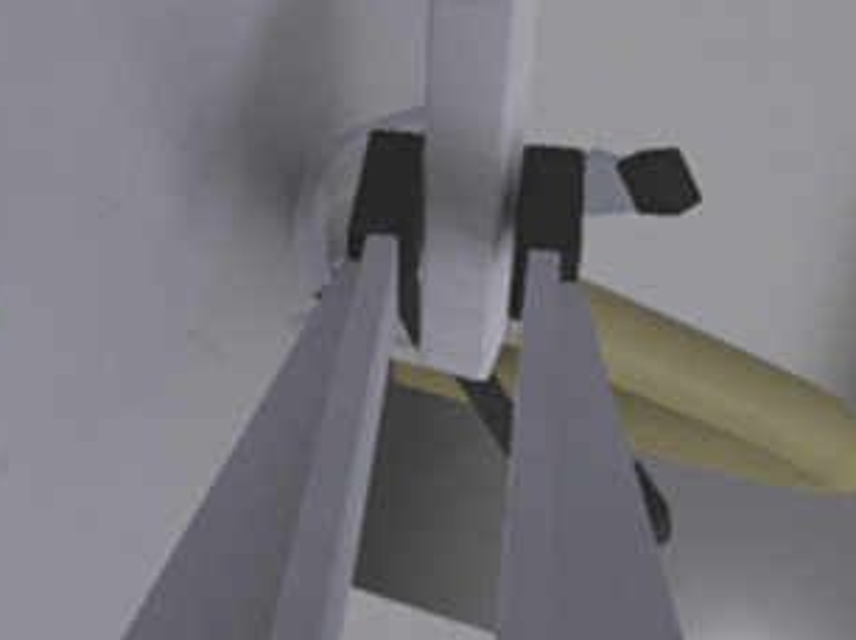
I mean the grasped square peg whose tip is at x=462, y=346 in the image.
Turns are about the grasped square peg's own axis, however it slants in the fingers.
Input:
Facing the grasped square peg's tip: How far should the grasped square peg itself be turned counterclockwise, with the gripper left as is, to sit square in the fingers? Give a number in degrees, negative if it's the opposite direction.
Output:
-12
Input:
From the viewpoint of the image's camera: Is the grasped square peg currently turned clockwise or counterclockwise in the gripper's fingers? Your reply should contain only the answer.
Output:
clockwise
